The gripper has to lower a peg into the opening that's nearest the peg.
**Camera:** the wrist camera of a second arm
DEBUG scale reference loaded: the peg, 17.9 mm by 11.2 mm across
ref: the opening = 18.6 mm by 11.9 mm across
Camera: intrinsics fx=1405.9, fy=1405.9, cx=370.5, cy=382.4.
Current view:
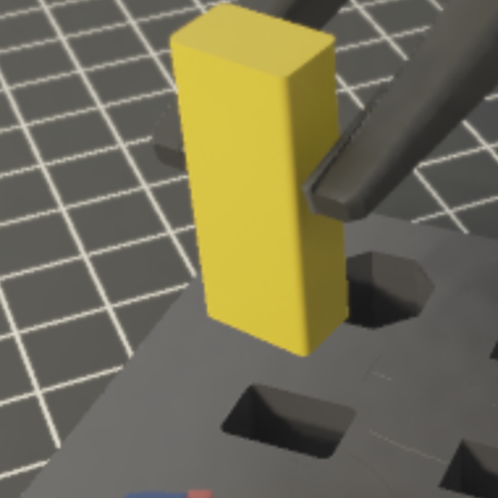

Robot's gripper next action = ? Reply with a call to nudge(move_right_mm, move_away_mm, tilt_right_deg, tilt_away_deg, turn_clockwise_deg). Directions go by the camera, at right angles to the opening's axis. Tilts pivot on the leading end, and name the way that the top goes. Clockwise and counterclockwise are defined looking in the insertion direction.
nudge(0.1, 0.1, 0, 1, -12)
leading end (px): [277, 313]
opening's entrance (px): [288, 420]
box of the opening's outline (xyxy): [217, 381, 359, 461]
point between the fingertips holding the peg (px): [248, 182]
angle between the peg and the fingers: 76°
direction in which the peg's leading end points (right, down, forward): [0.03, 0.73, 0.68]
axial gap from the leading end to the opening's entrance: 21 mm
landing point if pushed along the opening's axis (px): [288, 420]
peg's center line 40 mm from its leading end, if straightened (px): [253, 64]
